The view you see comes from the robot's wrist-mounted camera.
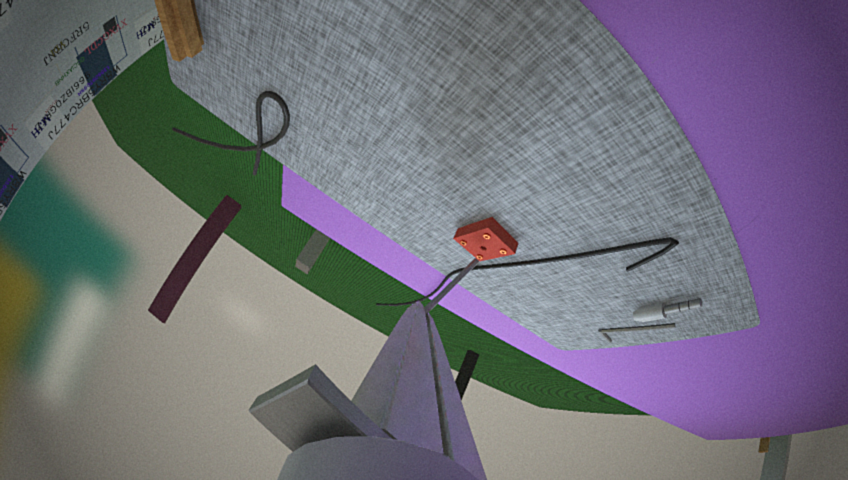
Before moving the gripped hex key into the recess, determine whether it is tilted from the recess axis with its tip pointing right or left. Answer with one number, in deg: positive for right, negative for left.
+20.4
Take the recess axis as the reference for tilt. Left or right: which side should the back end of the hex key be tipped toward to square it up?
Right
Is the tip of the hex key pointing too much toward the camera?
No
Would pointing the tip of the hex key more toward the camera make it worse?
No
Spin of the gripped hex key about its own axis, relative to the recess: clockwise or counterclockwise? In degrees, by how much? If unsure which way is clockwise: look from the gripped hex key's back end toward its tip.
Hard to tell from this view: somewhere between 7.0° clockwise and 65.0° counterclockwise. I'd look again from closer, or from another side.
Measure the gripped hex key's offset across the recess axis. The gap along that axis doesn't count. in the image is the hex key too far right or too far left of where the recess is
too far left
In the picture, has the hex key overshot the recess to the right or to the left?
It has overshot to the left.
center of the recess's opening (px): (483, 248)
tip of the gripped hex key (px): (476, 260)
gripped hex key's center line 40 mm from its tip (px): (434, 301)
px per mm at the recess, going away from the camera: 0.8
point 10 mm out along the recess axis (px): (478, 261)
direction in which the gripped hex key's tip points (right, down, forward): [0.68, -0.58, 0.45]
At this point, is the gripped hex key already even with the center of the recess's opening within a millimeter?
no
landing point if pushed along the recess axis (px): (481, 248)
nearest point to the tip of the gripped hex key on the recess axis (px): (478, 260)
